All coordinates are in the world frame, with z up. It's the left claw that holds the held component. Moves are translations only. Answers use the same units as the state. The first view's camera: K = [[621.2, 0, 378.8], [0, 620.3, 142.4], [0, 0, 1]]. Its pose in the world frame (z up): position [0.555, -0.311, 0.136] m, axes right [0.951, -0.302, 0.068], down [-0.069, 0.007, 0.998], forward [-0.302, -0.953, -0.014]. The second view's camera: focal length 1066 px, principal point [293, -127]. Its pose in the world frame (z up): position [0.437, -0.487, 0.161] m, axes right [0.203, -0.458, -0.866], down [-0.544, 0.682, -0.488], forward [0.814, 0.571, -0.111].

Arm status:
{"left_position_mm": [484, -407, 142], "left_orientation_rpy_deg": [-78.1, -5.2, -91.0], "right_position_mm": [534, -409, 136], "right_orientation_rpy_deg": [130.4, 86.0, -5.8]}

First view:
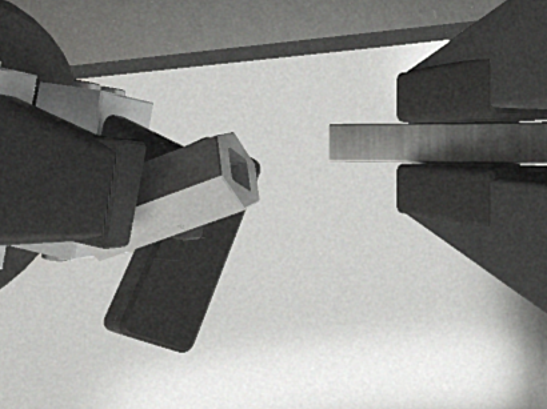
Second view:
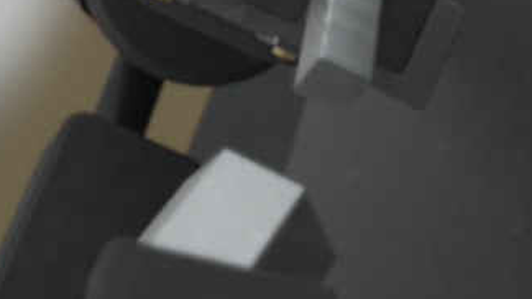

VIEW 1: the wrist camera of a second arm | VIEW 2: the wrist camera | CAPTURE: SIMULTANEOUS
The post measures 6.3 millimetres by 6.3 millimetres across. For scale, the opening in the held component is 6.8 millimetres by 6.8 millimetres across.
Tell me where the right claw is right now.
[534, -409, 136]
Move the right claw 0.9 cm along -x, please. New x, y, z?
[525, -409, 136]
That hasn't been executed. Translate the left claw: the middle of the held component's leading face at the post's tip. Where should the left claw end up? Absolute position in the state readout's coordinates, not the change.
[502, -408, 139]
